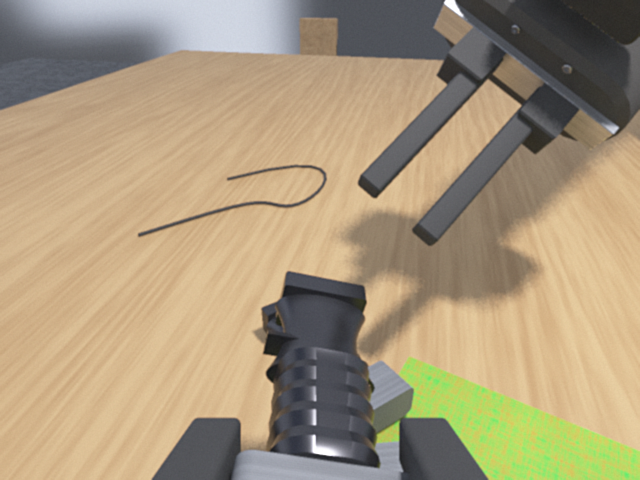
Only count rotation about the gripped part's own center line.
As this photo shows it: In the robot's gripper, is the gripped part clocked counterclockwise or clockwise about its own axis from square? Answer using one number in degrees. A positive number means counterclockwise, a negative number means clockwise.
-13

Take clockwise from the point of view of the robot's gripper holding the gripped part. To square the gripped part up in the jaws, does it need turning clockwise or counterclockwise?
counterclockwise

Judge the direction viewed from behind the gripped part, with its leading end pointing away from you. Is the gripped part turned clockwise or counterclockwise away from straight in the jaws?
clockwise
